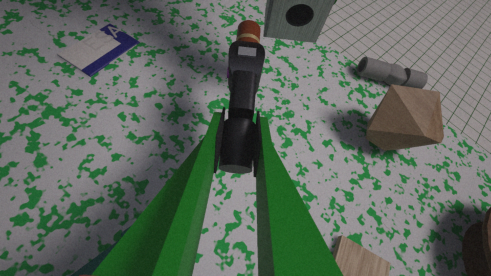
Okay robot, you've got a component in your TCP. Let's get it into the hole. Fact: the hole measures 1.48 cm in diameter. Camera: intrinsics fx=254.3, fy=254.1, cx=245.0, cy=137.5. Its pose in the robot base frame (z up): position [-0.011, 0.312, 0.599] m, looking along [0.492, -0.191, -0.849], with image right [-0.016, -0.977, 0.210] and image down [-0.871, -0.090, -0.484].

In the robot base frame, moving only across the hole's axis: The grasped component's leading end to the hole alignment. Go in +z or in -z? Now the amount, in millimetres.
+z, 13.0 mm
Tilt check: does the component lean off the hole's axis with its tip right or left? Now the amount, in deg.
0 degrees
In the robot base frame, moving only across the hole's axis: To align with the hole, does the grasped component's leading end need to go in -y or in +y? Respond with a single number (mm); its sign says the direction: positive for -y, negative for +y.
+27.4
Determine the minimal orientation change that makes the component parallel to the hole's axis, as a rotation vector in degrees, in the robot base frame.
[0, 0, 0]
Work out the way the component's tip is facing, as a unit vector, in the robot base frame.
[0.99, -0.07, 0.16]
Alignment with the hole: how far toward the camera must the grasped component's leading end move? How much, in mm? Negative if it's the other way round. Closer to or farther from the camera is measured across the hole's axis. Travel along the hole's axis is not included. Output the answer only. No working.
+5.6
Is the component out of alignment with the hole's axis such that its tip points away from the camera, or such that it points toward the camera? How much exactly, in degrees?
0 degrees
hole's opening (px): x=299, y=15
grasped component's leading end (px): x=249, y=28
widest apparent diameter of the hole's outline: 26 px
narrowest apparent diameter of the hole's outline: 20 px
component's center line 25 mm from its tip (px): x=245, y=61
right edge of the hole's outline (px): x=312, y=15
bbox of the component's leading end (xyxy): [238, 19, 260, 36]
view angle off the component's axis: 46 degrees
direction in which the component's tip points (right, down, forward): [0.08, -0.93, 0.36]
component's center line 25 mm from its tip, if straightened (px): x=245, y=61
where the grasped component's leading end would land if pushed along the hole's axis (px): x=249, y=22
